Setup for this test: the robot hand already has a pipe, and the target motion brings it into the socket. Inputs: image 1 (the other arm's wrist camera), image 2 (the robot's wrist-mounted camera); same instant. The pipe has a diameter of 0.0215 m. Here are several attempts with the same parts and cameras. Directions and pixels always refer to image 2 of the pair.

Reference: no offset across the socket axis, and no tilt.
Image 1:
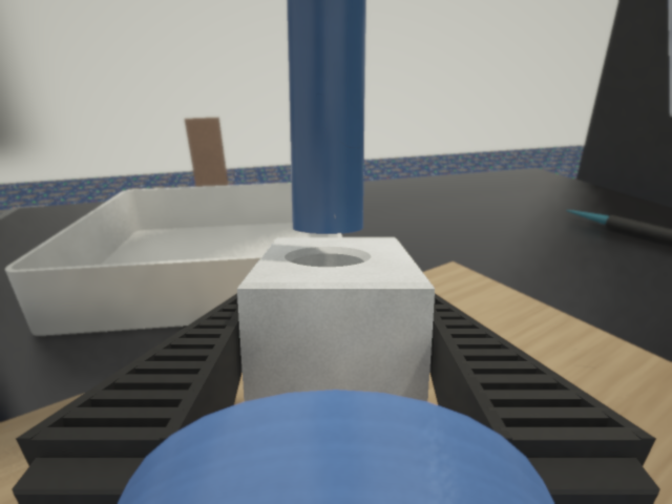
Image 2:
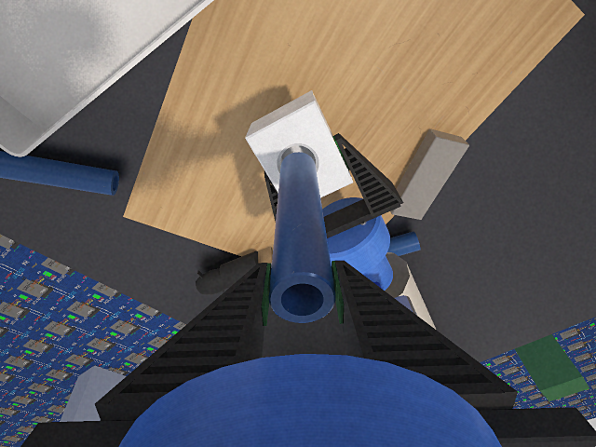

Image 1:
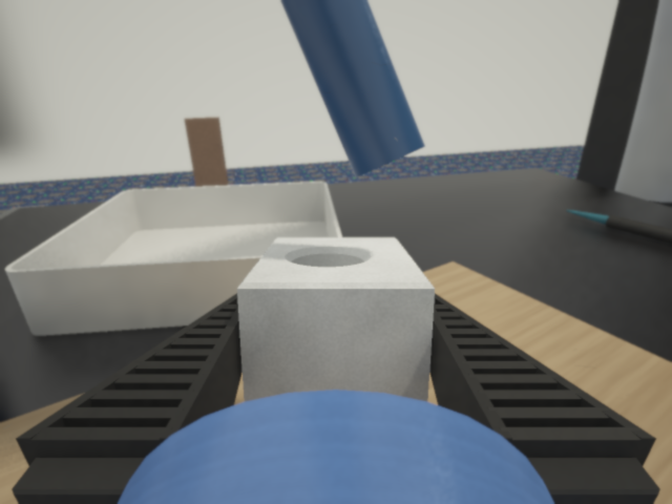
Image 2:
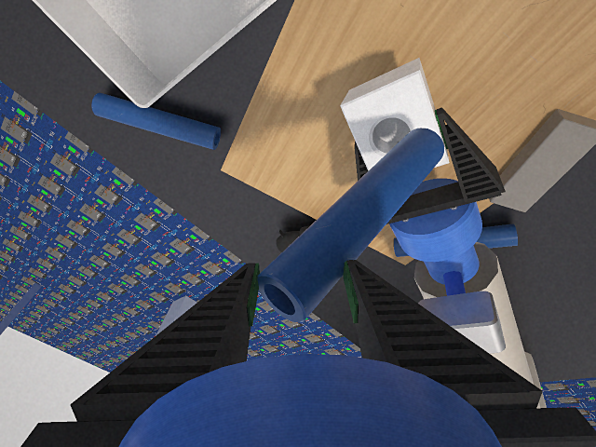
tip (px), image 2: (423, 147)
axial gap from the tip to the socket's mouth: 28.2 mm

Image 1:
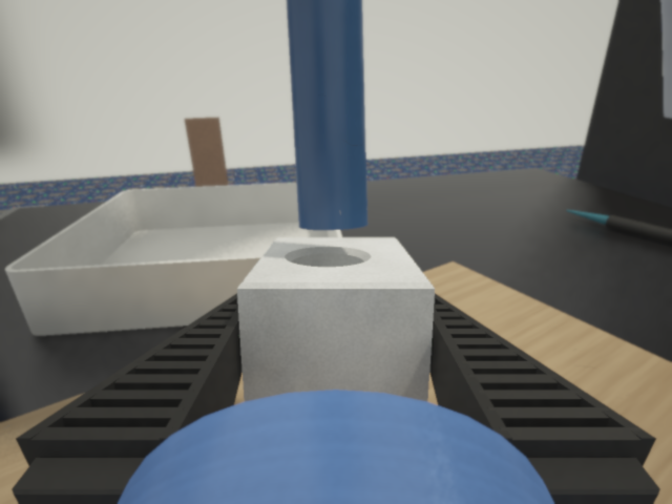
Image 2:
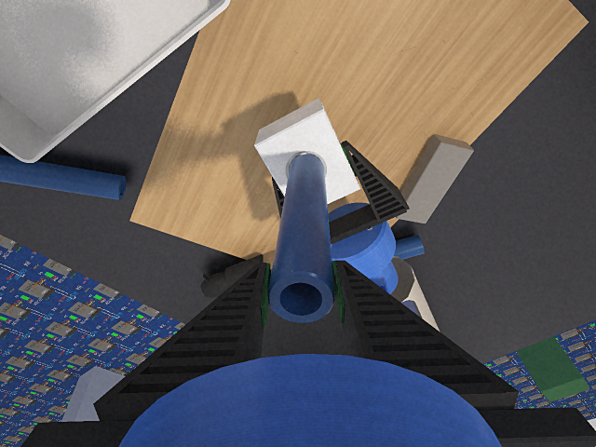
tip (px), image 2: (306, 171)
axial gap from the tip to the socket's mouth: 9.0 mm
